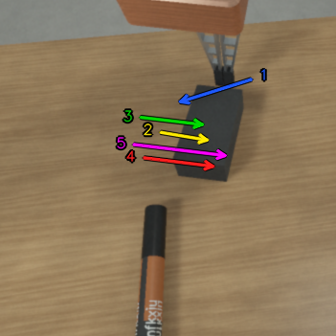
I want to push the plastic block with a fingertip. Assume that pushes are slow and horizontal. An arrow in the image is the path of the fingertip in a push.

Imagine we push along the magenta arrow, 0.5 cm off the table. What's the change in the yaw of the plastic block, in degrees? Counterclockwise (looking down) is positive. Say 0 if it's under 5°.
46

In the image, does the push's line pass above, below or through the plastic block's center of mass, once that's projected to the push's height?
Below it

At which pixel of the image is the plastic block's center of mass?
[211, 131]

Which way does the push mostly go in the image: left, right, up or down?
right
